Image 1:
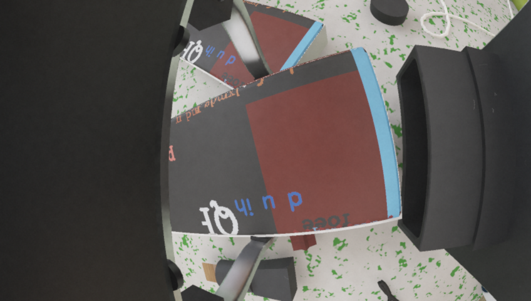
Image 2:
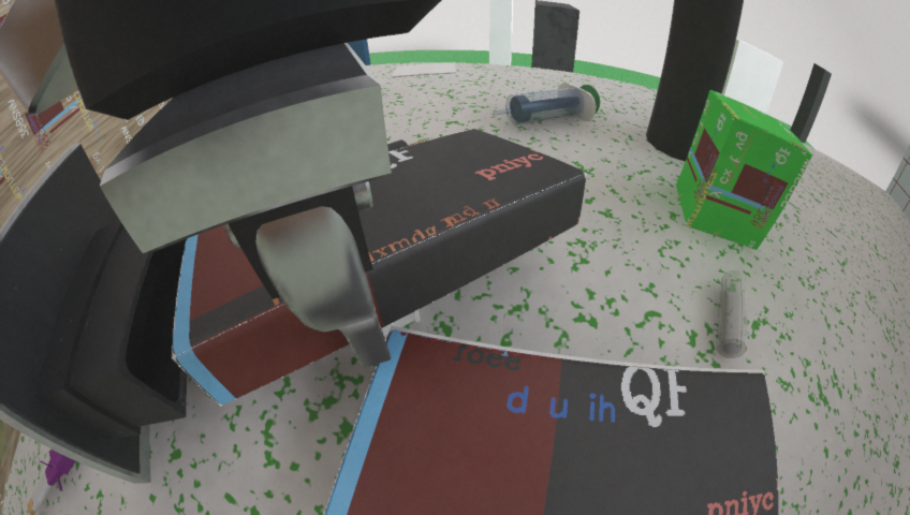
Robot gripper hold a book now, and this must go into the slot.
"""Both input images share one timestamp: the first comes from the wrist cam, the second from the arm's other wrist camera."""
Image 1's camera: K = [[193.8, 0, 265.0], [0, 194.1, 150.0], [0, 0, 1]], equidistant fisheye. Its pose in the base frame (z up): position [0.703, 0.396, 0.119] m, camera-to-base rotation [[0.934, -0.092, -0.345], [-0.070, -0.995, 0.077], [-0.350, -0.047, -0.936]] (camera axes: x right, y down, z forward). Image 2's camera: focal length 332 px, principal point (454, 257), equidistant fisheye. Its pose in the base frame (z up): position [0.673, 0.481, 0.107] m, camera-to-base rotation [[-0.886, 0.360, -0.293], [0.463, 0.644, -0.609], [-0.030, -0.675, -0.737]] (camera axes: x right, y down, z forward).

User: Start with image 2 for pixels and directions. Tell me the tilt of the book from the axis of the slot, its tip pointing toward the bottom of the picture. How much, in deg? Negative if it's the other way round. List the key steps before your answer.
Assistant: Tip at (196, 305)
50 mm back along its center line: (334, 241)
If it were straight, that would be at (340, 257)
The difference has a component of 16.2 px toward the top of the picture
At about 3.32 px/mm, that's 16.2 / 3.32 = 4.9 mm
Its tail end leans asin(4.9 / 50) = 6° that way, so its tip points toward the bottom of the picture
=> 6

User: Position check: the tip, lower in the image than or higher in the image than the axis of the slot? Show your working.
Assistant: Tip at (196, 305), slot at (168, 296)
Gap along the axis ≈ 12.0 mm
Pushed straight in, it lands at (169, 315)
Its miss has a component of 17.8 px toward the bottom of the picture
Scale that way ≈ 3.11 px/mm
Offset = 17.8 / 3.11 = 5.7 mm
=> lower

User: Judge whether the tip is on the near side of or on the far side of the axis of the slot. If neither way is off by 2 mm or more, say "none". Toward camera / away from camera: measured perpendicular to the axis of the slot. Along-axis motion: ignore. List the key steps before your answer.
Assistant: Image 2: tip at (196, 305), slot at (168, 296)
Image 1: tip at (385, 131), slot at (414, 147)
Let g be the gap along the axis, d the offset away from image 2's camera, and s the offset downward in image 2
s ≈ 5.7 mm
In image 2 it looks 7.7 mm out along the axis: 0.81 g + 0.58 d - 0.02 s = 7.7
In image 1 it looks -6.2 mm across the axis (down is positive): 0.79 d - 0.61 s = -6.2
Solving: g = 12.1 mm, d = -3.4 mm
=> near side

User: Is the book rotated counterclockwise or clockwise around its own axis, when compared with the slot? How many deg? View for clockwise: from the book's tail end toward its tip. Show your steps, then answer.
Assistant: Across its tip, its midline runs from (179, 279) to (212, 328)
Matched to the slot, that would run from (178, 283) to (212, 324)
So it's rolled about 9° clockwise
=> clockwise, 9°

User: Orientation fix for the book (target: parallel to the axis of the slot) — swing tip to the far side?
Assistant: yes

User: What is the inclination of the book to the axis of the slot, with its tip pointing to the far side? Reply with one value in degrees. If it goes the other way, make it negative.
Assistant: -12

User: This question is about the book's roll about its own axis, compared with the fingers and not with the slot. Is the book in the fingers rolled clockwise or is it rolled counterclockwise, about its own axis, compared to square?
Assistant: clockwise

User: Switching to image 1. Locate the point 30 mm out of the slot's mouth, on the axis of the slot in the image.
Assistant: (342, 147)

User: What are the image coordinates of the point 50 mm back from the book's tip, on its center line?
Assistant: (271, 158)

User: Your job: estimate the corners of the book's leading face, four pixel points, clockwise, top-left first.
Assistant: (364, 45), (401, 217), (390, 198), (360, 63)

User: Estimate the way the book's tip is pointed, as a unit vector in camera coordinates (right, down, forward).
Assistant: [0.89, -0.22, -0.39]

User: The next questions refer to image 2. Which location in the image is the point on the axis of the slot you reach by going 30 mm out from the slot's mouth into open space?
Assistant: (240, 269)

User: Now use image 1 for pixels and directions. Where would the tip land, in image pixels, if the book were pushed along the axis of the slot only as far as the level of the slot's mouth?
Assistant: (411, 132)

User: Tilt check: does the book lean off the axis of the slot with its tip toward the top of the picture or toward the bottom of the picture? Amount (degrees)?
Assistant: up, 13°

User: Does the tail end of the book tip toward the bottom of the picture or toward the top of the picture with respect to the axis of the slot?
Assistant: down

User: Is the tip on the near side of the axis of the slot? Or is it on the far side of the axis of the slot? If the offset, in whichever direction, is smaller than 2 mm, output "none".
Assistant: far side

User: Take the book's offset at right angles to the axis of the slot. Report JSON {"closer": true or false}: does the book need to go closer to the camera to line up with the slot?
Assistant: {"closer": true}

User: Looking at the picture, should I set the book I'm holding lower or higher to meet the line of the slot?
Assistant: lower

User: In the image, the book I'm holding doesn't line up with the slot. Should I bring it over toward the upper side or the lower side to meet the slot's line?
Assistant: lower
